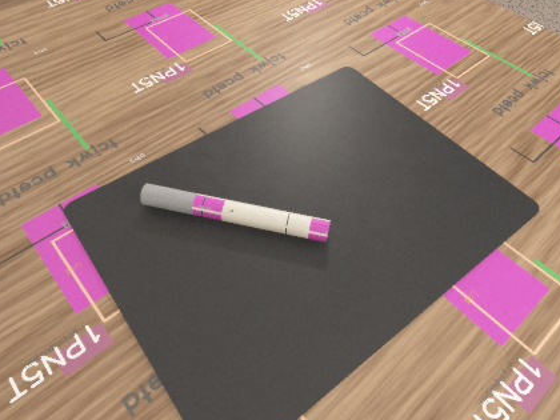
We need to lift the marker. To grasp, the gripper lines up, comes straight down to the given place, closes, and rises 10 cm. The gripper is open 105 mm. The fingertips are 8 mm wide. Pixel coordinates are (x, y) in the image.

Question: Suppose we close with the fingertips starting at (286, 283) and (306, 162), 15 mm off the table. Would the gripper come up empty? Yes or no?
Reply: Yes
